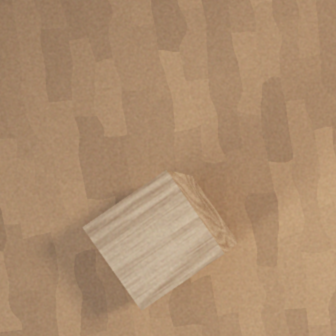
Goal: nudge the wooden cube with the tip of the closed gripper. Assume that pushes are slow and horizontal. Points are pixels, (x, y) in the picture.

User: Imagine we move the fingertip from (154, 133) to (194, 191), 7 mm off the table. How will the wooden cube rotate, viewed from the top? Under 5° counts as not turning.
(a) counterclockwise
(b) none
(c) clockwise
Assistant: c
